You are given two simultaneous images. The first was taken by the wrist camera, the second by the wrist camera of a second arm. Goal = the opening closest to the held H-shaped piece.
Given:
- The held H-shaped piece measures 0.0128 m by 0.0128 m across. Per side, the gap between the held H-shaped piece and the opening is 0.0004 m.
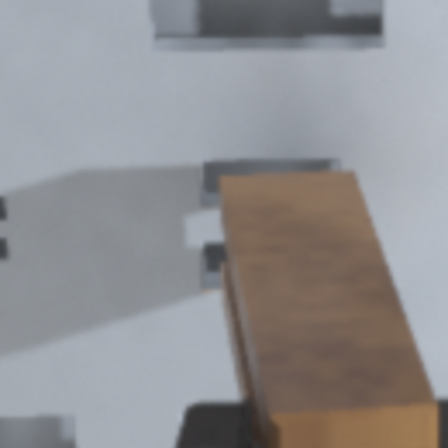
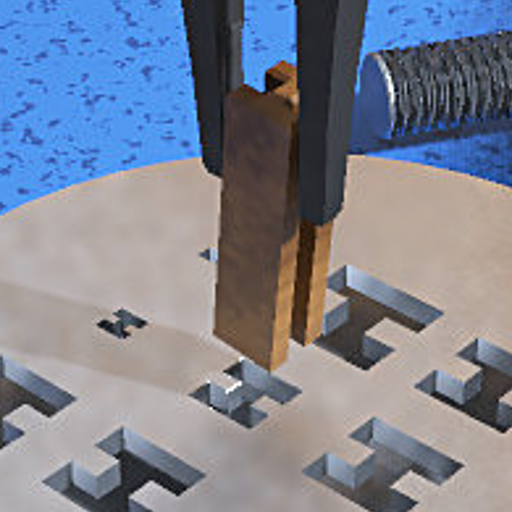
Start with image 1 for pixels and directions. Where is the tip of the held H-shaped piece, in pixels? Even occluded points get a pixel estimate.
(286, 233)
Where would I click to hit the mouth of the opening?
(270, 225)
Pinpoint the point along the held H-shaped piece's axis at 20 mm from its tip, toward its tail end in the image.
(309, 319)
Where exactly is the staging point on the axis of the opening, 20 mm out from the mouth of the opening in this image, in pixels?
(265, 297)
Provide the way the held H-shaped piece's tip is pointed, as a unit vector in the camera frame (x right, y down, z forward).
[-0.12, -0.29, 0.95]
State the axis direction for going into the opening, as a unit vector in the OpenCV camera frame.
[-0.01, -0.24, 0.97]
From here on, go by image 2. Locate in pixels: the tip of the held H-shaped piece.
(266, 338)
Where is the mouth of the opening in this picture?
(246, 392)
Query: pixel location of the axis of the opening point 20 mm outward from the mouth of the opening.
(246, 298)
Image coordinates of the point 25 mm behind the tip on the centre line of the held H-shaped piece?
(276, 224)
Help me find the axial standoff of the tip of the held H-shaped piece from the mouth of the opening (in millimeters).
10.9 mm
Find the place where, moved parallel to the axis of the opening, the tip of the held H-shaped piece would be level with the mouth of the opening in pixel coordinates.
(266, 389)
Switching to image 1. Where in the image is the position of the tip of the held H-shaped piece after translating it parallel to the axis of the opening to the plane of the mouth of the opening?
(288, 196)
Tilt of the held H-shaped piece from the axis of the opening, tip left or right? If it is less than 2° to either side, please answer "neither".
left
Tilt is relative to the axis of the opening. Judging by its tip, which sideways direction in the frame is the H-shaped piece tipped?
Left
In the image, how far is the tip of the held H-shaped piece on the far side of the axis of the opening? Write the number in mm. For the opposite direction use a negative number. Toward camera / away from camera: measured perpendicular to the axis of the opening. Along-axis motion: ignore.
-3.2
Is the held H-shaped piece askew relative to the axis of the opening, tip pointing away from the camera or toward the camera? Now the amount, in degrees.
toward, 2°
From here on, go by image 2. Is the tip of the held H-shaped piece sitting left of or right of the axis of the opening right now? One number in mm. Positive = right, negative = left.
3.5
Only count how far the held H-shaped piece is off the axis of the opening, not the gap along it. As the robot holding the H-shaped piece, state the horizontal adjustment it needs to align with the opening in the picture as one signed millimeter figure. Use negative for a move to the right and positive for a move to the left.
+3.5 mm
